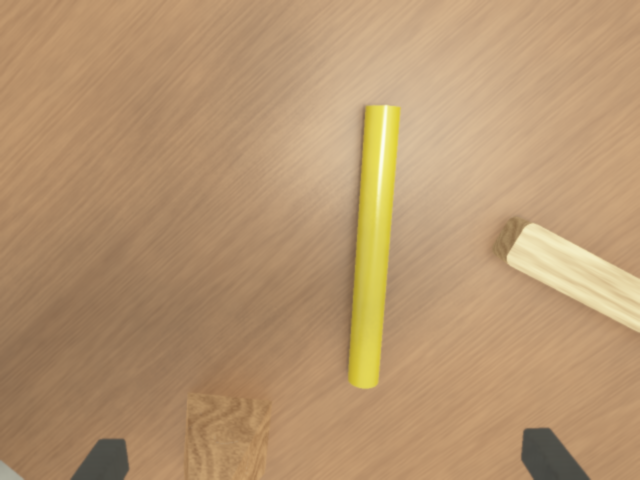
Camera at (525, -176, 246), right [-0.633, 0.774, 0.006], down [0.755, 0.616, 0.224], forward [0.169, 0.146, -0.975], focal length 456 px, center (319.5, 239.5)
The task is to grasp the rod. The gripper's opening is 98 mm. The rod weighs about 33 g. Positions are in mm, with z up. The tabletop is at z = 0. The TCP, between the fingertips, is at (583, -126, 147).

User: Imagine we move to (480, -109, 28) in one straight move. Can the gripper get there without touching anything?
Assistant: Yes.

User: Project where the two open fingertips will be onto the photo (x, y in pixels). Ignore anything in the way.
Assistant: (383, 153) and (590, 148)

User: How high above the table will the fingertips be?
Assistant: 28 mm
